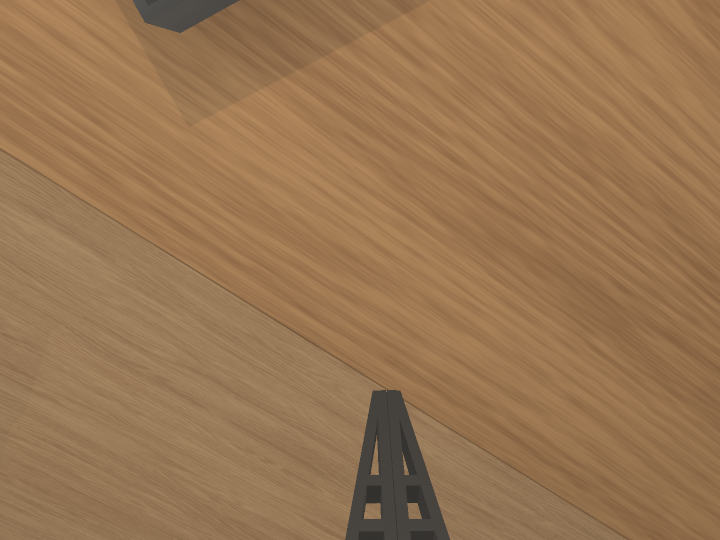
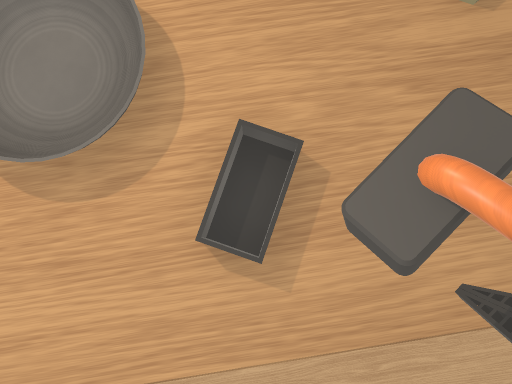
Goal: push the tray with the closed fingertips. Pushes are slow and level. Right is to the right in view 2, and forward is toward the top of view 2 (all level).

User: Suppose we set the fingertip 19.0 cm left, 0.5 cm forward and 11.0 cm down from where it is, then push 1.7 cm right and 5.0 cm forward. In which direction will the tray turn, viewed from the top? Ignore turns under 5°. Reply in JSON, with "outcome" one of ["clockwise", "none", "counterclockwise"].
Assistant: {"outcome": "clockwise"}
